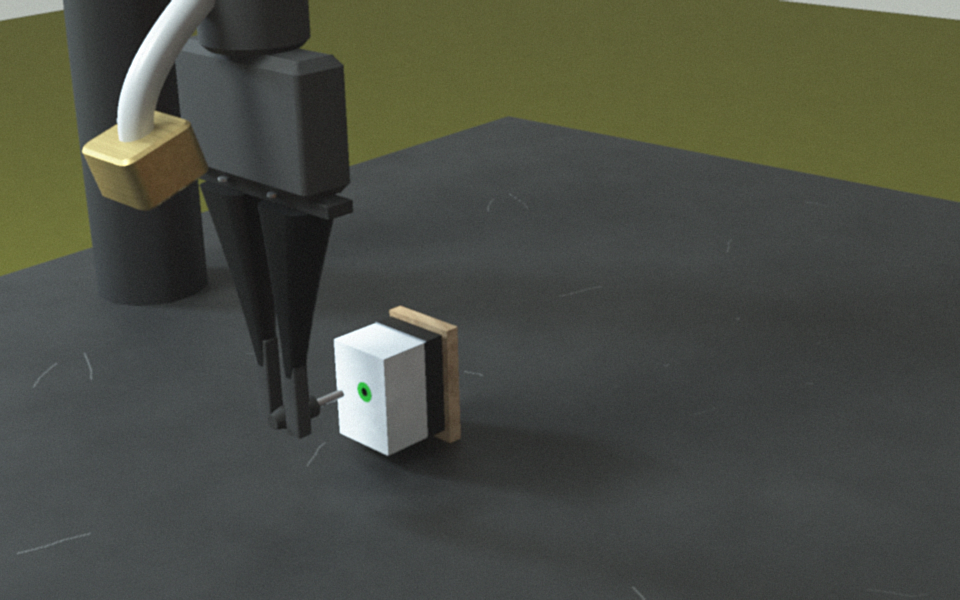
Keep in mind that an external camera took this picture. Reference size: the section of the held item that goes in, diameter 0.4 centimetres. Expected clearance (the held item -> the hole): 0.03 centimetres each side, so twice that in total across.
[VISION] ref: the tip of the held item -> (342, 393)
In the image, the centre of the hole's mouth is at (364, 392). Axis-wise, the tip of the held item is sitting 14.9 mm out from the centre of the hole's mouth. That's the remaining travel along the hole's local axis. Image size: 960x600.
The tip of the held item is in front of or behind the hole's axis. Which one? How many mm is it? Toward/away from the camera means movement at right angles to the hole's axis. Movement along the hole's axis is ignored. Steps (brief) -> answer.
Tip at (342, 393), hole at (364, 392)
Gap along the axis ≈ 14.9 mm
Pushed straight in, it lands at (366, 383)
Its miss has a component of 5.2 px toward the viewer
Scale that way ≈ 1.22 px/mm
Offset = 5.2 / 1.22 = 4.3 mm
=> In front, 4.3 mm

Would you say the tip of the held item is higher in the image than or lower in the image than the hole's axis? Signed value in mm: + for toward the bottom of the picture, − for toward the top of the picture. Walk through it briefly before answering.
Tip at (342, 393), hole at (364, 392)
Gap along the axis ≈ 14.9 mm
Pushed straight in, it lands at (366, 383)
Its miss has a component of 7.6 px toward the top of the picture
Scale that way ≈ 2.09 px/mm
Offset = 7.6 / 2.09 = 3.6 mm
=> -3.6

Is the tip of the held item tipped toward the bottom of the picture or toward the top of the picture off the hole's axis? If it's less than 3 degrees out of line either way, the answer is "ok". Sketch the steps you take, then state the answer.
Tip at (342, 393)
30 mm back along its center line: (292, 414)
If it were straight, that would be at (292, 414)
The difference has a component of 0.0 px toward the top of the picture
At about 2.19 px/mm, that's 0.0 / 2.19 = 0.0 mm
Its tail end leans asin(0.0 / 30) = 0° that way
=> ok

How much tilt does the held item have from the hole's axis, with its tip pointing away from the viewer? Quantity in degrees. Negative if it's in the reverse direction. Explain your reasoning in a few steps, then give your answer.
Tip at (342, 393)
30 mm back along its center line: (292, 414)
If it were straight, that would be at (292, 414)
The difference has a component of 0.0 px toward the viewer
At about 1.19 px/mm, that's 0.0 / 1.19 = 0.0 mm
Its tail end leans asin(0.0 / 30) = 0° that way
=> 0

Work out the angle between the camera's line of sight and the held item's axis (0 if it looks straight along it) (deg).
55 degrees

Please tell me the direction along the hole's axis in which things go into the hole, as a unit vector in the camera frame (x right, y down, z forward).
[0.70, -0.28, 0.66]

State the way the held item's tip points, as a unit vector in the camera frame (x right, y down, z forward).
[0.70, -0.28, 0.66]

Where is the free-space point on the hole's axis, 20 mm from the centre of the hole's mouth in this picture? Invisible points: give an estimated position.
(332, 405)

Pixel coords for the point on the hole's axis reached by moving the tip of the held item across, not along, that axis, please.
(340, 402)
